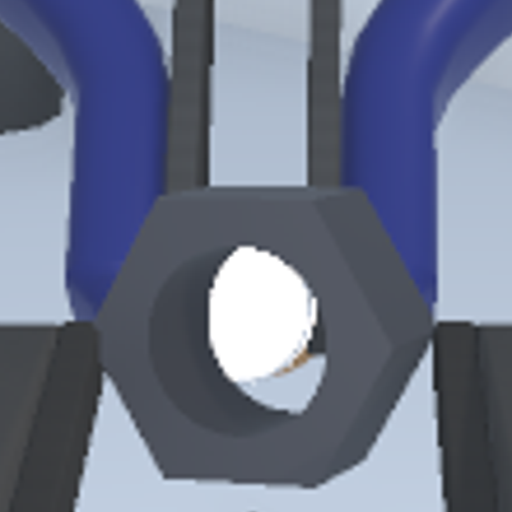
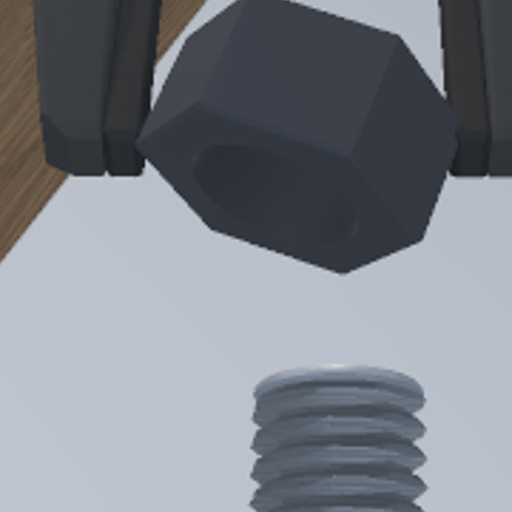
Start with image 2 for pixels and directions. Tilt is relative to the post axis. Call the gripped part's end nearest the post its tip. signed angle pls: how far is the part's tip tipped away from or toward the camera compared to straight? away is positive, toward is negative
-6°

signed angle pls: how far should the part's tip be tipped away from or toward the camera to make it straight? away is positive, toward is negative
+6°

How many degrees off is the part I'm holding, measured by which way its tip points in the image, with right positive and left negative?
-20°

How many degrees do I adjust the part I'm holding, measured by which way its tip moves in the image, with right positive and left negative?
20°

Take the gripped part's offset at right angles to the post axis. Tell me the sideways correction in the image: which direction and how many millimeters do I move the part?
Right, 4 mm
